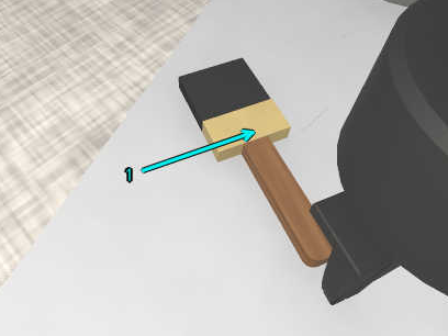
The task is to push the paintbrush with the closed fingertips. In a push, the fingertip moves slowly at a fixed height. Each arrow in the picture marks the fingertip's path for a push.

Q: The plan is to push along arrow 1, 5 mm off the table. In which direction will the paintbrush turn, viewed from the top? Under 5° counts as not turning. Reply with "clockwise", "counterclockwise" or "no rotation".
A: no rotation
